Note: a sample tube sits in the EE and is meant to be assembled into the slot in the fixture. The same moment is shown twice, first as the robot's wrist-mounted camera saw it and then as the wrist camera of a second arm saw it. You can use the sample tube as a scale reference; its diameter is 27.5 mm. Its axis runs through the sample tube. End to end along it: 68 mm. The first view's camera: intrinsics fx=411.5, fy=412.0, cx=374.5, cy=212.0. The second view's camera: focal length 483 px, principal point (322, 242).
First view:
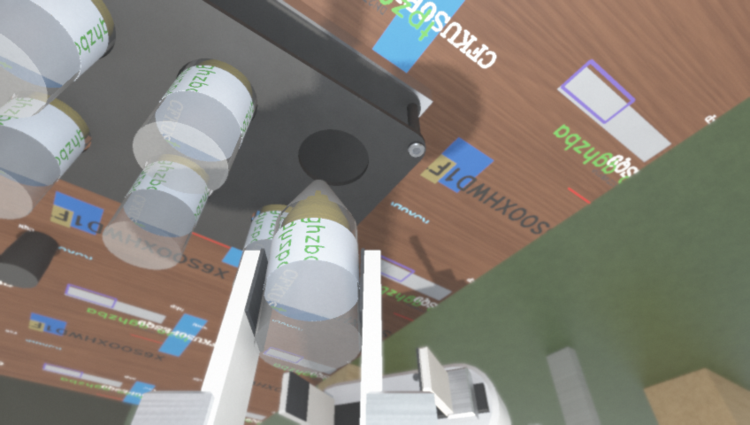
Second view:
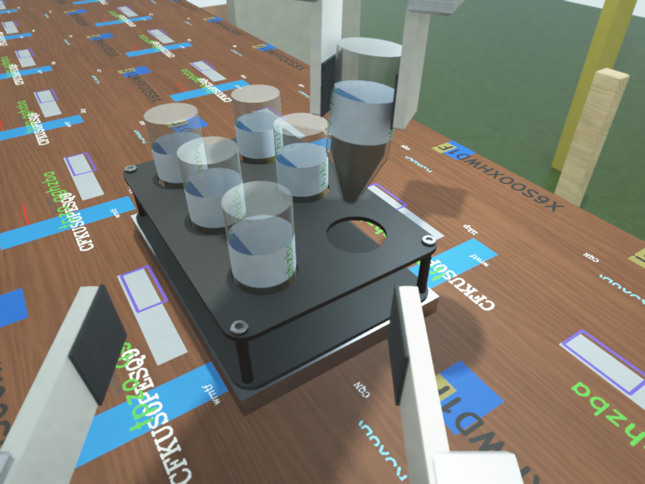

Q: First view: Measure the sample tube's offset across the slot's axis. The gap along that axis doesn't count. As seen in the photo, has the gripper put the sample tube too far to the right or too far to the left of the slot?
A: It has put it too far to the left.
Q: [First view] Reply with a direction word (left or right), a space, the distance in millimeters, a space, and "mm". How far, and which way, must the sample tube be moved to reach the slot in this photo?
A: right 4.0 mm
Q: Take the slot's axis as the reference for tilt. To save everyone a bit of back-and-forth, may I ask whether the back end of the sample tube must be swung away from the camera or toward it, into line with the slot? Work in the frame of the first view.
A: Away
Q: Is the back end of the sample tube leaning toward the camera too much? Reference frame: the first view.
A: Yes
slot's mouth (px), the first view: (333, 159)
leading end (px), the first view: (319, 187)
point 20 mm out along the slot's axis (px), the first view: (329, 191)
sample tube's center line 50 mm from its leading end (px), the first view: (312, 289)
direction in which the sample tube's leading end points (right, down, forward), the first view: [-0.07, -0.64, 0.76]
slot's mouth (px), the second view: (356, 233)
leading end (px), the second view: (349, 201)
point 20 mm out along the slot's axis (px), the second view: (357, 198)
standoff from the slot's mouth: 17.5 mm
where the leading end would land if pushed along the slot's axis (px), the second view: (348, 231)
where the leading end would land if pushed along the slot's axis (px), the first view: (323, 158)
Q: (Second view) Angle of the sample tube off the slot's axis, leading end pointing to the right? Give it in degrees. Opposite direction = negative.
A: -6
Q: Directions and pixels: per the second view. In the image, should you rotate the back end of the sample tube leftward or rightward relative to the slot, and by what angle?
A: Leftward, 6°
